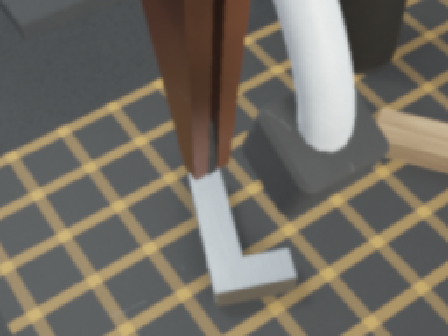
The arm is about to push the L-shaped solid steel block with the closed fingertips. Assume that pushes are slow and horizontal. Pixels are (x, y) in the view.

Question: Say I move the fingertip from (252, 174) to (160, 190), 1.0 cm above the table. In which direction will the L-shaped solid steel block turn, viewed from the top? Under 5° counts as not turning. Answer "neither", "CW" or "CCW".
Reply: CCW

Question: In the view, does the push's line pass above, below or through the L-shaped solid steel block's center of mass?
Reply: Above it
